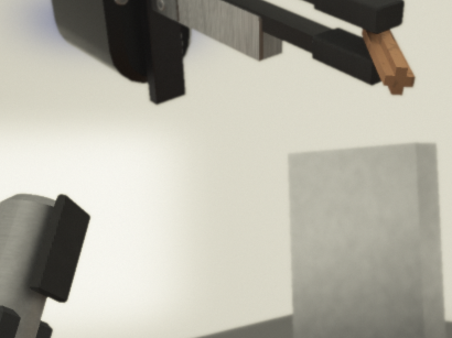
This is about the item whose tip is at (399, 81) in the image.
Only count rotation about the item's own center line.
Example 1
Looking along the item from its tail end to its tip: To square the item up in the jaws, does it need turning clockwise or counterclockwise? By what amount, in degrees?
Clockwise, 5°
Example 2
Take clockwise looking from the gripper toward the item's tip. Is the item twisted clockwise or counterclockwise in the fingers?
Counterclockwise
